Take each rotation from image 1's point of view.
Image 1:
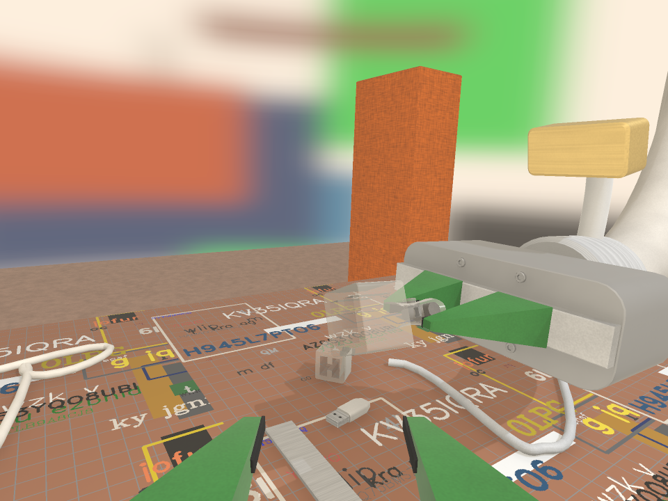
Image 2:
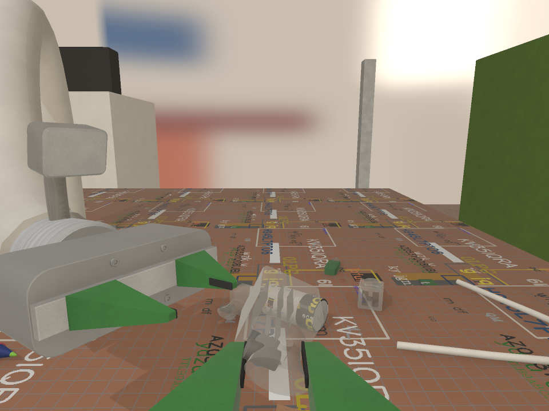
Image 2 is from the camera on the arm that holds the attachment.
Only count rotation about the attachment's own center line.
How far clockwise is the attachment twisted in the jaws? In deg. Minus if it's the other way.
-25.0
